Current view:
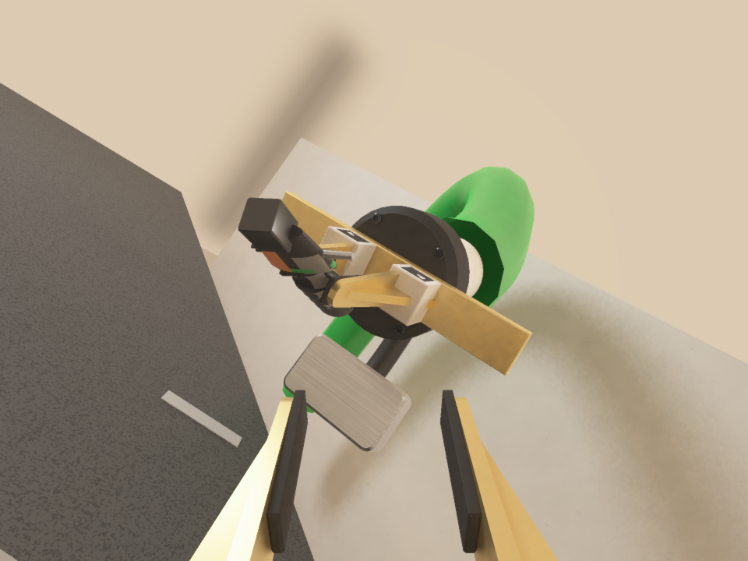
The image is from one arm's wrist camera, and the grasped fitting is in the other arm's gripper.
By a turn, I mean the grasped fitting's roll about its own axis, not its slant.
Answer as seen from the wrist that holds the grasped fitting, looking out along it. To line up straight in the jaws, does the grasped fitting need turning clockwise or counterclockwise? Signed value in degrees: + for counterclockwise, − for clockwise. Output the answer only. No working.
25.4
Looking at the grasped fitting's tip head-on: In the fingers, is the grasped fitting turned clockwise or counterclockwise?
counterclockwise
